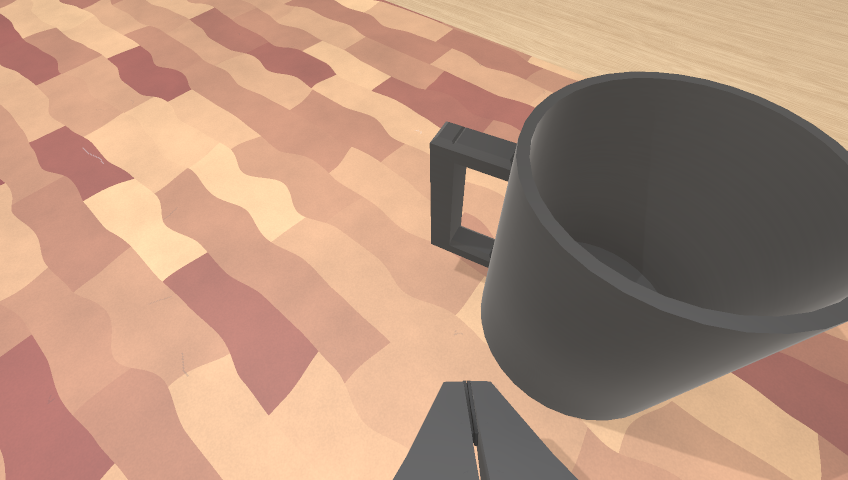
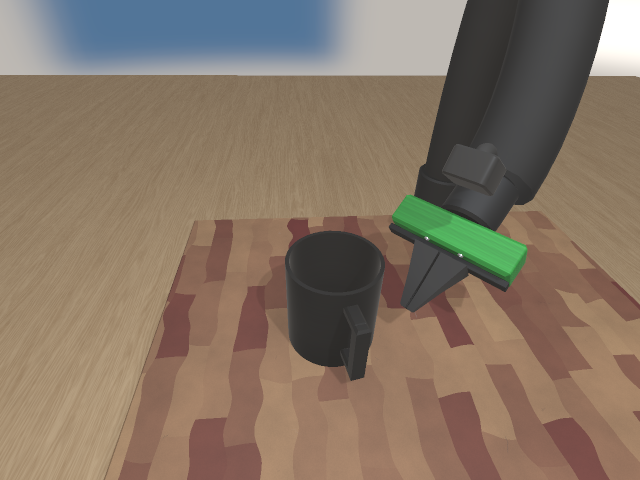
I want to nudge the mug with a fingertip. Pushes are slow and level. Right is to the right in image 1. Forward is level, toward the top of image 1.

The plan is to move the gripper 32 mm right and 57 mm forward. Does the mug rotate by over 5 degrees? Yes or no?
Yes

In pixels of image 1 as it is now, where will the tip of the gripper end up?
[540, 228]

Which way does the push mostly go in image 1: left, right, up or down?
up

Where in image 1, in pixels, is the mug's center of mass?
[592, 268]
